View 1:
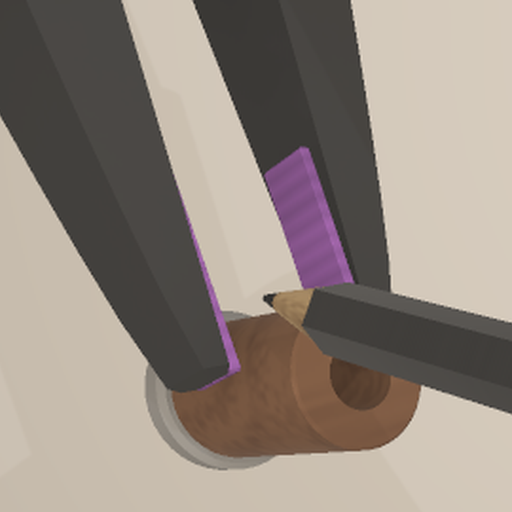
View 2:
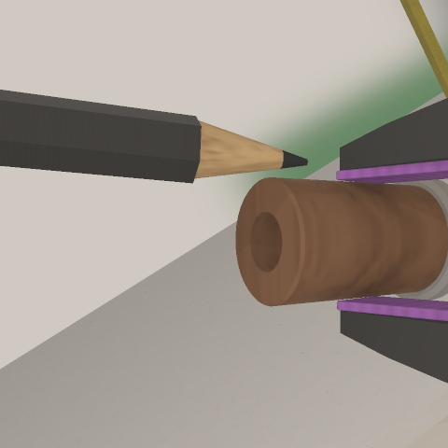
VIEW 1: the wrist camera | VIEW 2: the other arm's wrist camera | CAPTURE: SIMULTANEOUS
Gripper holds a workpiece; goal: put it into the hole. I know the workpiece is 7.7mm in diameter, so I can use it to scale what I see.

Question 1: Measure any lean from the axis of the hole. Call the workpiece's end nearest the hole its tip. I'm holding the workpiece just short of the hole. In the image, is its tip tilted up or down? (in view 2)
Down
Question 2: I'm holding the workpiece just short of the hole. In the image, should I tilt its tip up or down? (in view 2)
Up
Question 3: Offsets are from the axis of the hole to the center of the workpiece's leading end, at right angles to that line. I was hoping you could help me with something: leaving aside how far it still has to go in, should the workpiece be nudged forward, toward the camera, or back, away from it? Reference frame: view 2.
back
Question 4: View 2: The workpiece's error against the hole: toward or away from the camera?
Toward
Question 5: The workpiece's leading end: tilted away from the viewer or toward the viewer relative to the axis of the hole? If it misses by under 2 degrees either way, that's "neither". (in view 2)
Toward
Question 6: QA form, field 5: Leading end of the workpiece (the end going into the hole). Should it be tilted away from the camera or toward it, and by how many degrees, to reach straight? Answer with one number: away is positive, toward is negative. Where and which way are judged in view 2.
15°
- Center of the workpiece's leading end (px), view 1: (265, 298)
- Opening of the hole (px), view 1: (361, 374)
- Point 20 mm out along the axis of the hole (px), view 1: (473, 361)
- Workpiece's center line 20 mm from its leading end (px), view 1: (372, 328)
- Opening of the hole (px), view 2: (265, 242)
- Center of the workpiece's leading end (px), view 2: (306, 162)
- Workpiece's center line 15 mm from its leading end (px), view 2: (181, 148)
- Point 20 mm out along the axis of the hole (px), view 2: (115, 245)
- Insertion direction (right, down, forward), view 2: [0.78, -0.02, 0.62]
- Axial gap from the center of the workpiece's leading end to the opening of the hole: 0 mm
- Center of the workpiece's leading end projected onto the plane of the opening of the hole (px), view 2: (308, 162)
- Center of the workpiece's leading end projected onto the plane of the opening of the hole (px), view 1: (264, 298)
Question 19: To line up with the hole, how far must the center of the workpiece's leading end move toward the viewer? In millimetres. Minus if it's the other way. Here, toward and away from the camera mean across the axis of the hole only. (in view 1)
-10
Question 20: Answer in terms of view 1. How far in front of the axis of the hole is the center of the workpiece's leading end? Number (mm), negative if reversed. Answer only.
10
